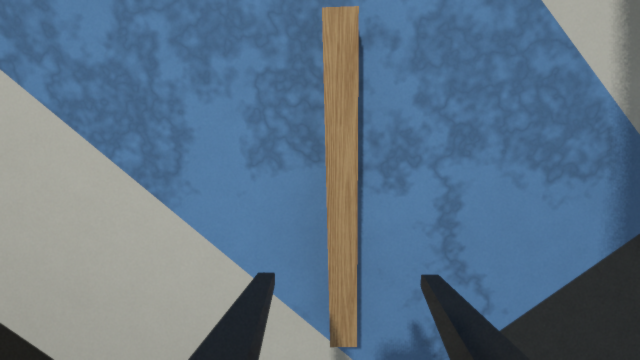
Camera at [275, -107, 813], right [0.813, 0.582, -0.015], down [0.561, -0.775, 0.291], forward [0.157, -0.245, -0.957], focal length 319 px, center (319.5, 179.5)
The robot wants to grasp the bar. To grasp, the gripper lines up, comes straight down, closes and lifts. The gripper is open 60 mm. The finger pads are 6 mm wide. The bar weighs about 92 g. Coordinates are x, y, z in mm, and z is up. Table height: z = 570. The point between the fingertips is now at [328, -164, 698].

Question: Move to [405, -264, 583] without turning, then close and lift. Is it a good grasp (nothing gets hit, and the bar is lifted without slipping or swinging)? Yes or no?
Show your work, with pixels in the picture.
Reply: Open fingertips: [306, 325] and [374, 326]
Their height above the table: 13 mm
Way in: clear.
The fingers overlap it by 14 mm from their tips.
Width at the pads: 21 mm
Once gripped, the pads press on it head-on.
Weight: about 92 g
Center of mass: [341, 198], 119 mm horizontally from the middle of where it's gripped
The pads can hold that.
Answer: Yes

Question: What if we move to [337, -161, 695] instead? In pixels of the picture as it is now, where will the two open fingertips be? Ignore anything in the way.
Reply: [299, 278] and [441, 280]

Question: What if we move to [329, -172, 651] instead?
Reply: [281, 238] and [388, 239]

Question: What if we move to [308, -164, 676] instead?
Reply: [247, 229] and [375, 230]

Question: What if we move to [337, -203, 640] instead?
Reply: [267, 274] and [364, 275]
